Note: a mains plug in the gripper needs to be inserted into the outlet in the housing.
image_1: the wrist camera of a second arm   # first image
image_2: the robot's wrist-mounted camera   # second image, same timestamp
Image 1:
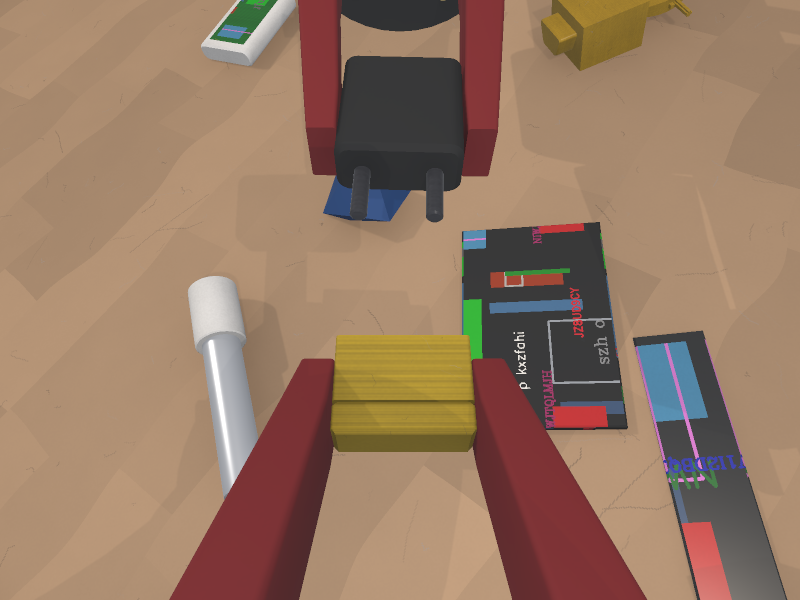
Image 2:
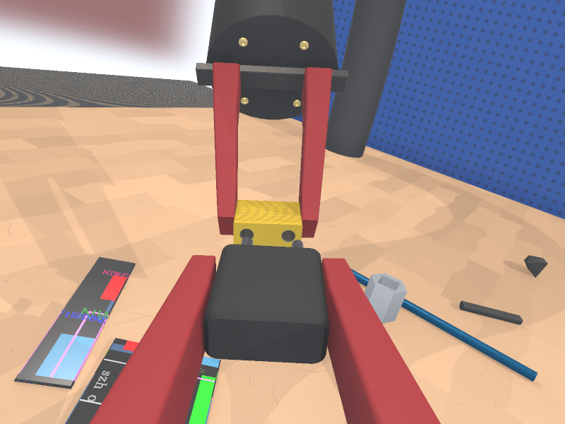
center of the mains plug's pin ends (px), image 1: (396, 216)
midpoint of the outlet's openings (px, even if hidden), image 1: (402, 348)
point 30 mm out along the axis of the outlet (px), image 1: (402, 252)
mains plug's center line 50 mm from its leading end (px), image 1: (402, 85)
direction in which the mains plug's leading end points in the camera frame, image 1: [-0.04, 0.85, -0.53]
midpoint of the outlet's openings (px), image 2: (267, 235)
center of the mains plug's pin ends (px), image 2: (272, 242)
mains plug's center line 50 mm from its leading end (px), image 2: (266, 333)
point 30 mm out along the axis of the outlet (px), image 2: (266, 275)
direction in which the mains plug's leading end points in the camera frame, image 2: [0.02, -0.44, 0.90]
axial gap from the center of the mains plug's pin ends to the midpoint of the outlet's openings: 29 mm
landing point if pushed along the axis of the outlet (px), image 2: (272, 207)
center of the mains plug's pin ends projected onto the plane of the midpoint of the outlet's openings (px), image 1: (396, 314)

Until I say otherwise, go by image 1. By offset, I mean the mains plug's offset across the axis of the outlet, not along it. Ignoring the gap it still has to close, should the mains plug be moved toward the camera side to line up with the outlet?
No

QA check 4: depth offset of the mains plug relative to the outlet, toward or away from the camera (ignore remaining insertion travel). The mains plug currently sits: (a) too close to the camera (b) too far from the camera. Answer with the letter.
a

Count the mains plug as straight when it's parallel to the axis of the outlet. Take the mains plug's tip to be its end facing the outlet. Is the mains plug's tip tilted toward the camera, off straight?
No.

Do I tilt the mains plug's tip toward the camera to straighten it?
Yes.

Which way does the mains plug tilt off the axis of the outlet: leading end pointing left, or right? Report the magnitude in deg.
left, 2°

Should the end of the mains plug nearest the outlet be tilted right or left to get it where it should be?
right

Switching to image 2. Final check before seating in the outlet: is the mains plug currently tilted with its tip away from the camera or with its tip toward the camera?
It is tilted with its tip 2° away from the camera.

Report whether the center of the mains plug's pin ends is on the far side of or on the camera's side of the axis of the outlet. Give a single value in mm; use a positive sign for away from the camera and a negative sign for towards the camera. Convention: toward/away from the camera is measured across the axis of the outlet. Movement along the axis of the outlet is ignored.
-14
